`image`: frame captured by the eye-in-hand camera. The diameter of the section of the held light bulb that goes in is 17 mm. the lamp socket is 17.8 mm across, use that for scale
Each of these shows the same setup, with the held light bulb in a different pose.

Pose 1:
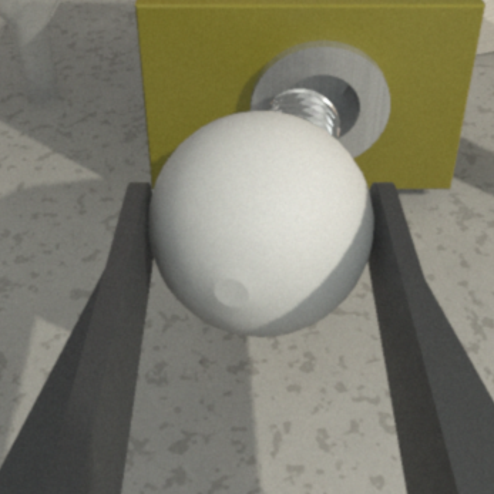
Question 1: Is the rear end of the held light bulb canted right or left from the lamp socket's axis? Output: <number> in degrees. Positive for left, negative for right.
13
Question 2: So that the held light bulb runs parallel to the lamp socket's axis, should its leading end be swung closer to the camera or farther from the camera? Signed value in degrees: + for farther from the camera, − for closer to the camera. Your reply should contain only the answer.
-7

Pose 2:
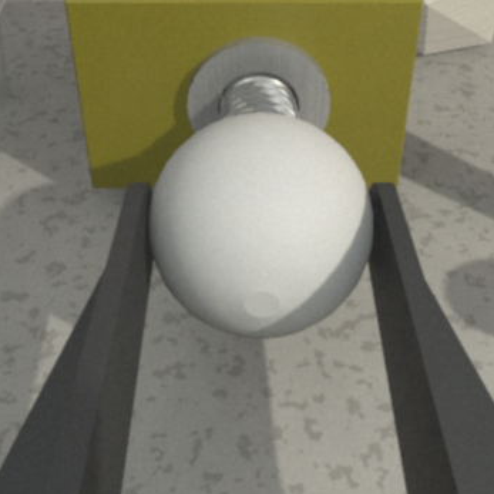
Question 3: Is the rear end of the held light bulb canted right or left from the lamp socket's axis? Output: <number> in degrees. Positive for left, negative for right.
0
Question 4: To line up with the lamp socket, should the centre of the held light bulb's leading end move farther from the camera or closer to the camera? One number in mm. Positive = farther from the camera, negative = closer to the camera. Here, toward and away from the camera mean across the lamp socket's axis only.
0.0
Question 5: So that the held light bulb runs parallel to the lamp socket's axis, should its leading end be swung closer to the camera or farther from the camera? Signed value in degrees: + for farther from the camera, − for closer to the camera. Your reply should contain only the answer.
0

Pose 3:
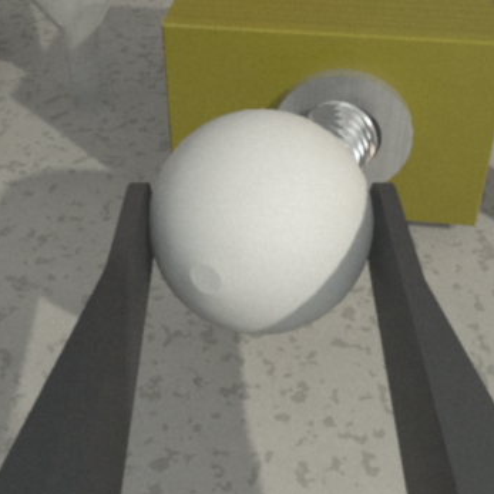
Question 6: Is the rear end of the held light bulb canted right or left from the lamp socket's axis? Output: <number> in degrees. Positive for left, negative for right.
19
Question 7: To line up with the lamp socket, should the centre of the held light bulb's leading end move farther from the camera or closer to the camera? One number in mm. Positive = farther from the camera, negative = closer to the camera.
2.4
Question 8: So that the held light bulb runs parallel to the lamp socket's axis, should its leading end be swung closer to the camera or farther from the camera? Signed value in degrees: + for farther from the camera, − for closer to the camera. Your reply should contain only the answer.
-8

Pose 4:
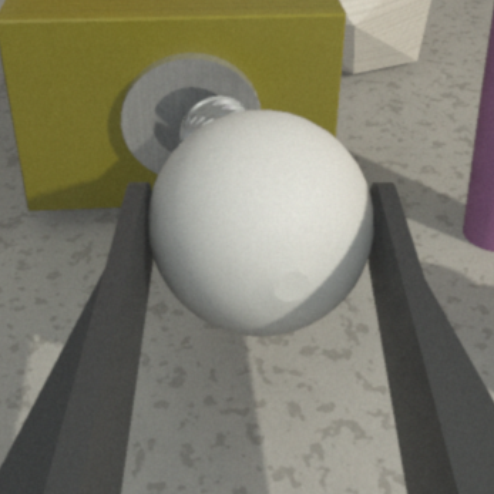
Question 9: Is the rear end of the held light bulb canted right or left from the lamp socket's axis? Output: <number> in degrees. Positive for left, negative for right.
-9
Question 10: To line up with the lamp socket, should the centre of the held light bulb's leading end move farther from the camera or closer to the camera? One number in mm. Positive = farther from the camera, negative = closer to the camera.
-0.7
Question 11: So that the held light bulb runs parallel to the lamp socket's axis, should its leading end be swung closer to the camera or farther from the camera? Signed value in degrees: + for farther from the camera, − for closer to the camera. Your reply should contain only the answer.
-5

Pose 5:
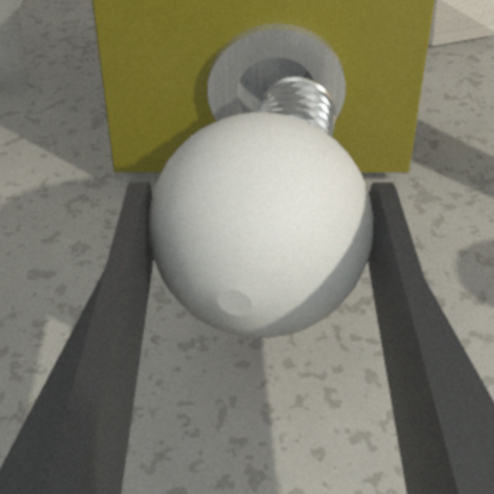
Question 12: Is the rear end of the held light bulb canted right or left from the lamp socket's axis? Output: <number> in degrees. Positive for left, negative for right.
13

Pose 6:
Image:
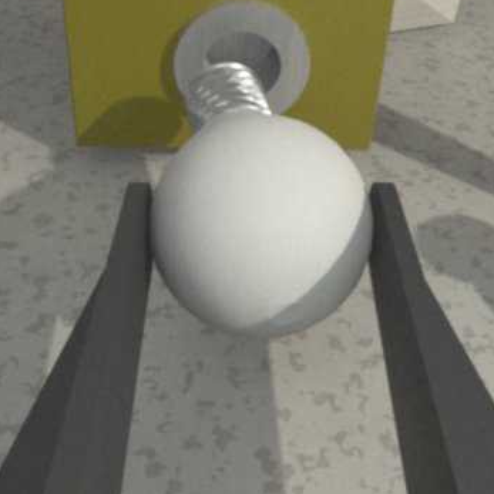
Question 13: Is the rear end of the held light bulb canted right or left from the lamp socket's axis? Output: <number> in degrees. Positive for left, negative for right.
-8
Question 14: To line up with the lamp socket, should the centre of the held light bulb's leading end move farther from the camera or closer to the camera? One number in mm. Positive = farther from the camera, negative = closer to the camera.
0.8
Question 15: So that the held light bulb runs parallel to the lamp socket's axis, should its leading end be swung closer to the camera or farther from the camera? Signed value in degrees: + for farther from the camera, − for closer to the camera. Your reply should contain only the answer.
7

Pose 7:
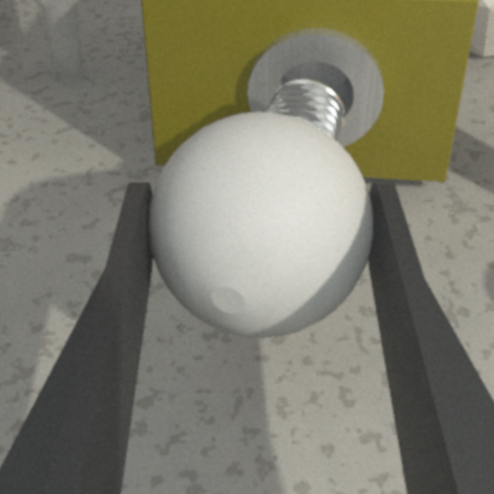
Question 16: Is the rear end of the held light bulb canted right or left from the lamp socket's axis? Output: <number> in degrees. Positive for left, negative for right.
10
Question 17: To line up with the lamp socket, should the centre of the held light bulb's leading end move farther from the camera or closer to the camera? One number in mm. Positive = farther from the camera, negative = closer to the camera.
2.3
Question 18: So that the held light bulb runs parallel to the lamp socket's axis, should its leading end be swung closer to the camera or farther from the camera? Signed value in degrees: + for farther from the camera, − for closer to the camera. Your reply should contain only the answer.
0

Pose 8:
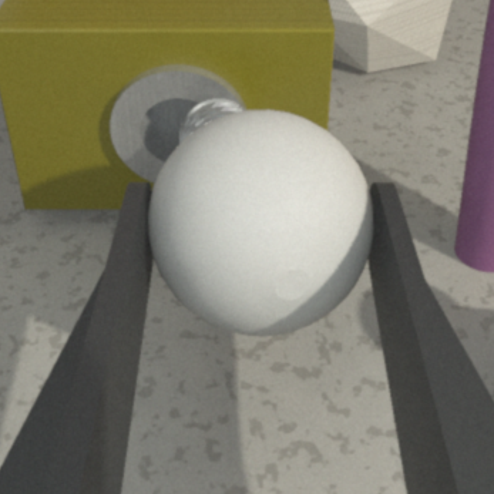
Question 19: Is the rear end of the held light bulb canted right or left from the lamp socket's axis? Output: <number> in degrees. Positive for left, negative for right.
-13
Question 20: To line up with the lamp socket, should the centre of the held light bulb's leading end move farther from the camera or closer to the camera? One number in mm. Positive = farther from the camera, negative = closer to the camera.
2.5
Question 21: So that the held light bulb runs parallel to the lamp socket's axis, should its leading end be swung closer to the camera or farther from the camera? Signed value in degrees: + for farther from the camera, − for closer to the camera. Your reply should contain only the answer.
-11
